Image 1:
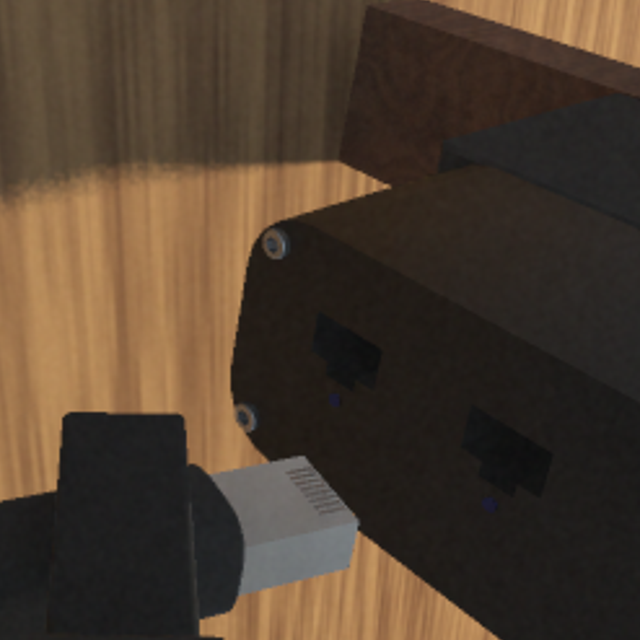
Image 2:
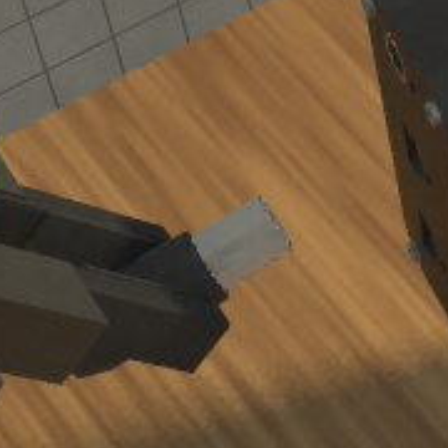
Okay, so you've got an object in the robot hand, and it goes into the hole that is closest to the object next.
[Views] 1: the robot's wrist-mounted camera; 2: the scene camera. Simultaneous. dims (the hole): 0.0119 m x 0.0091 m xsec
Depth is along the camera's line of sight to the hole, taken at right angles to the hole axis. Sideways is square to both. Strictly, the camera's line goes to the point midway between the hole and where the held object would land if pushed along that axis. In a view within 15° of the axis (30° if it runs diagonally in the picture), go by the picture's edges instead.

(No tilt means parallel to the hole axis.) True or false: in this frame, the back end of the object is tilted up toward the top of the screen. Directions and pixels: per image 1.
True
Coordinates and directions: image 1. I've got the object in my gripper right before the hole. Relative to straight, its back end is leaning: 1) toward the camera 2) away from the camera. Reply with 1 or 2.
2
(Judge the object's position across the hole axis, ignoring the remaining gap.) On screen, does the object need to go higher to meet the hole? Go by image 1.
No
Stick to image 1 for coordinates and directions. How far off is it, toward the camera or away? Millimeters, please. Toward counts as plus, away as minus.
-3 mm
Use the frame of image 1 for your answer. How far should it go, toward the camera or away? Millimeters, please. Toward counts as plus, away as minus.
+3 mm
